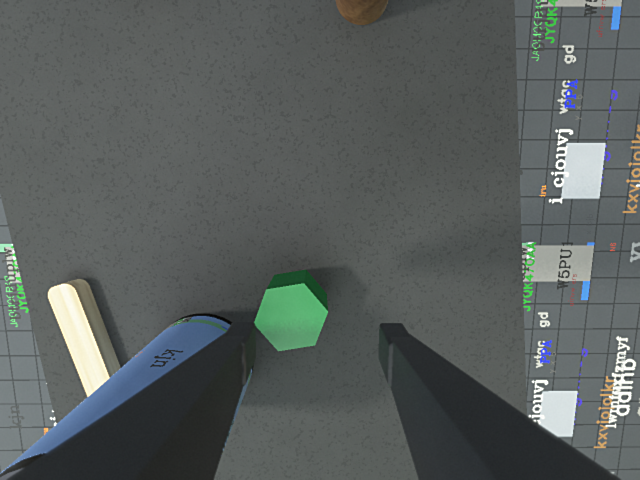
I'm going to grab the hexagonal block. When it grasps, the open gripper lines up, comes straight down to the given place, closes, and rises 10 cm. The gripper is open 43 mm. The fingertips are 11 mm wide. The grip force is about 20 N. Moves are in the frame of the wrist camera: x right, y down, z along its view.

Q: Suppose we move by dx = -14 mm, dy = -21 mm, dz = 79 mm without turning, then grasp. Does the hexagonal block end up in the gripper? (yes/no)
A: no
